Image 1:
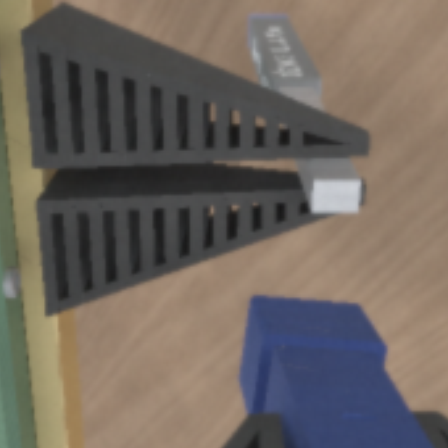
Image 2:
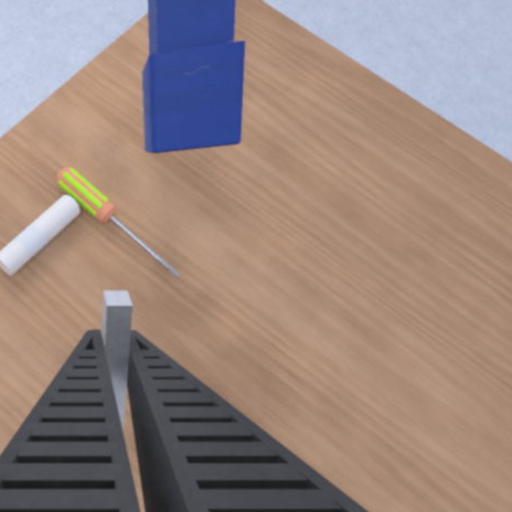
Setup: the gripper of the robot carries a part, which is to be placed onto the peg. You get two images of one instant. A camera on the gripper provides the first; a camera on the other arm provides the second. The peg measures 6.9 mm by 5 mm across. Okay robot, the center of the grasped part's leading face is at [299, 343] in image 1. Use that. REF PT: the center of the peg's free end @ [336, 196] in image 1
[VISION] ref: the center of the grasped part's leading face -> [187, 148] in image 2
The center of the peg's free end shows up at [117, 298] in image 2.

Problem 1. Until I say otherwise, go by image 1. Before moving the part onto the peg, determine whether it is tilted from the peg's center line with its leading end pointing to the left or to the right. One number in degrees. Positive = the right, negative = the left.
-5.1
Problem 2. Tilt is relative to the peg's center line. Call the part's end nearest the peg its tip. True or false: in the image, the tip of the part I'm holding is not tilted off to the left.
False
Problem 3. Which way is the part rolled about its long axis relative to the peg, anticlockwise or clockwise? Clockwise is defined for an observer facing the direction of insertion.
clockwise
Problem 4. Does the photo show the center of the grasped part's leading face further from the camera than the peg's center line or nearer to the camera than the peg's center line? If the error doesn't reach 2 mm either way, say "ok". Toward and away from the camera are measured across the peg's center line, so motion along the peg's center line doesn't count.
further
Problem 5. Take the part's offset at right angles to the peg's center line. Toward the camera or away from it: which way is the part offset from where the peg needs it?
Away
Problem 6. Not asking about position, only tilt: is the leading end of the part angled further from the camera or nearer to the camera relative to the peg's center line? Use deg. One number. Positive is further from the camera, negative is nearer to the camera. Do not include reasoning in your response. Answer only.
4.7
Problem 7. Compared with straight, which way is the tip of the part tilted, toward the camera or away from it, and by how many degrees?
Away from the camera, 4.7°
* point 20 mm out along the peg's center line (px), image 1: [358, 251]
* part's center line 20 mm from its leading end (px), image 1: [333, 423]
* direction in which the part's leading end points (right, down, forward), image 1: [-0.10, -0.35, 0.93]
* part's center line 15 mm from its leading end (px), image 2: [187, 35]
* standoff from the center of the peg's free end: 29.1 mm
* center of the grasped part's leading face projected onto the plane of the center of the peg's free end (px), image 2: [167, 317]
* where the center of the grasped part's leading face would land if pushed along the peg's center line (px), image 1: [278, 247]
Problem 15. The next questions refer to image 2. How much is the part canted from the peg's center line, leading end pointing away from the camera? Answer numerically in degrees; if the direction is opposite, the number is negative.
-1.9
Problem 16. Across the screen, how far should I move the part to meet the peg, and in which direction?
9.7 mm to the left
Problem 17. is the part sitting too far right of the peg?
yes
